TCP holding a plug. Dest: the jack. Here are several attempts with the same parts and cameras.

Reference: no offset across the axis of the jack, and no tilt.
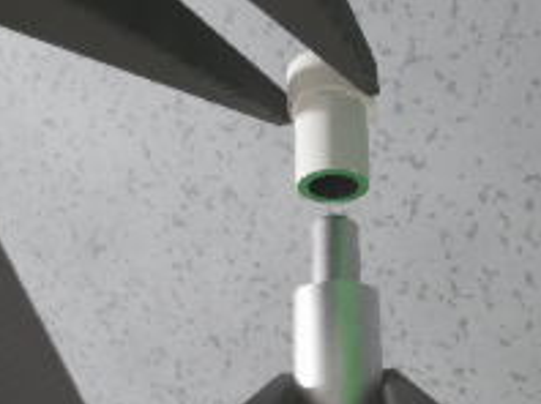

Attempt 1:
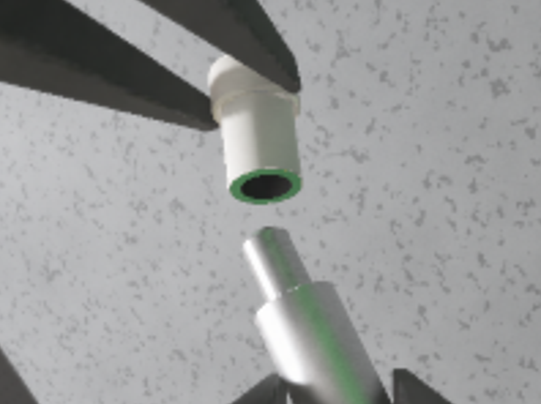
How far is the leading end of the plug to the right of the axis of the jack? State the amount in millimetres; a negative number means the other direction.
-1.7
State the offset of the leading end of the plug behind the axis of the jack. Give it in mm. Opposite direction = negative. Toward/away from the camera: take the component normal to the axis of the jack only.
0.1
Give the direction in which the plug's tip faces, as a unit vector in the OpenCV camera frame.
[-0.43, -0.86, 0.26]

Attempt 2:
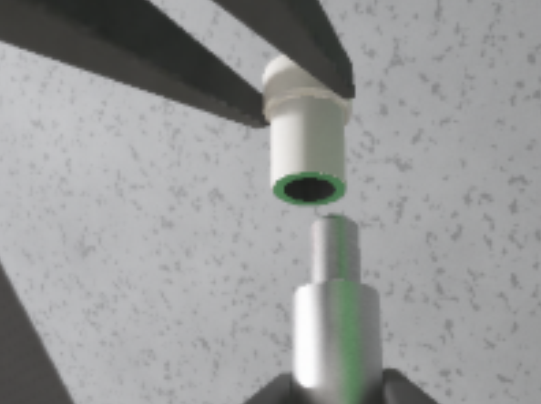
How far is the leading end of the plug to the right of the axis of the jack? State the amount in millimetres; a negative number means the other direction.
4.3
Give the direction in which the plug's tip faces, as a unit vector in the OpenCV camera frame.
[-0.04, -0.95, 0.30]

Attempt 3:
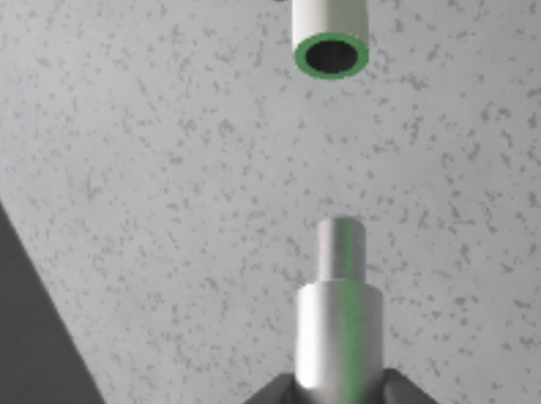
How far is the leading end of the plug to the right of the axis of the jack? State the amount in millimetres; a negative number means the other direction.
0.8
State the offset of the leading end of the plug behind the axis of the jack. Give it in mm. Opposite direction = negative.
11.4
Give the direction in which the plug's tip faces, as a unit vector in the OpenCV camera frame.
[0.00, -0.95, 0.31]

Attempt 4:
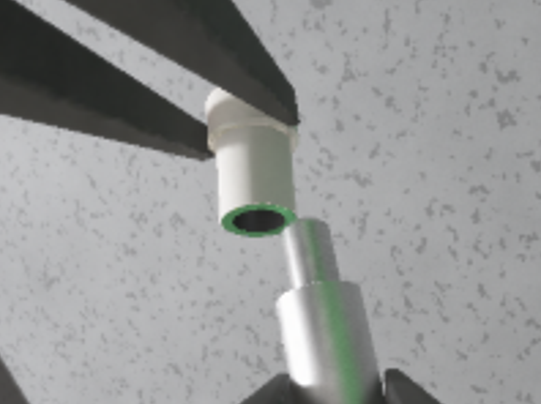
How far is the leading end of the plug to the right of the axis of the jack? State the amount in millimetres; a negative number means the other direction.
7.7
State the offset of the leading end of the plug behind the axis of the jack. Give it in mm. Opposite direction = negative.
0.9
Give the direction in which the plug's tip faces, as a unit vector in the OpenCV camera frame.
[-0.21, -0.93, 0.30]

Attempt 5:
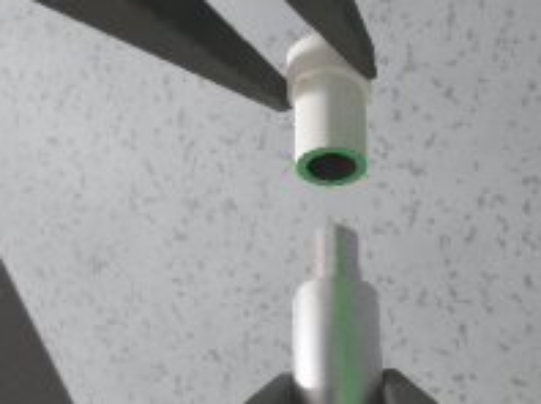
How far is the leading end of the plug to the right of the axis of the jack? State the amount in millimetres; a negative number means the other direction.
0.3
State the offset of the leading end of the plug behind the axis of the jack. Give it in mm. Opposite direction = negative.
6.2
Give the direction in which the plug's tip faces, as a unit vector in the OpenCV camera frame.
[-0.04, -0.87, 0.49]

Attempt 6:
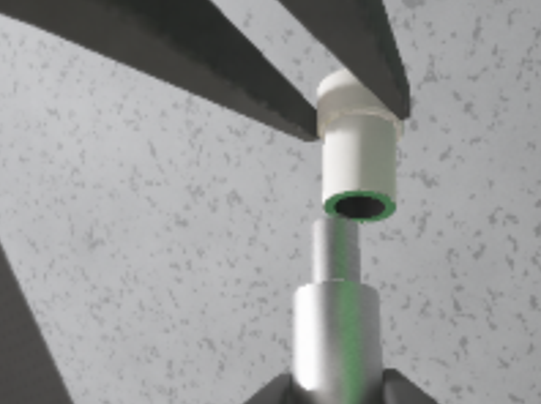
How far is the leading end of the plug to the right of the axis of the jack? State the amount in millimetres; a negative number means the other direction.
-4.4
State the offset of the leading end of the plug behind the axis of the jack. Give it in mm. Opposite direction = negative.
-0.7
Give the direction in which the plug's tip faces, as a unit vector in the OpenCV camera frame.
[-0.04, -0.95, 0.30]

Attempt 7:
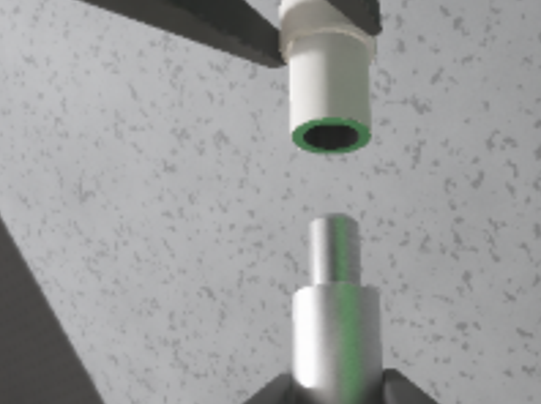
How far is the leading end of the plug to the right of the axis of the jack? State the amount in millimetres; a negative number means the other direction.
0.1
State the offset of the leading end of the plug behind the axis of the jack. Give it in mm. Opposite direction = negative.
10.2
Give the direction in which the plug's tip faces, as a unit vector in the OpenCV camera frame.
[-0.04, -0.97, 0.23]
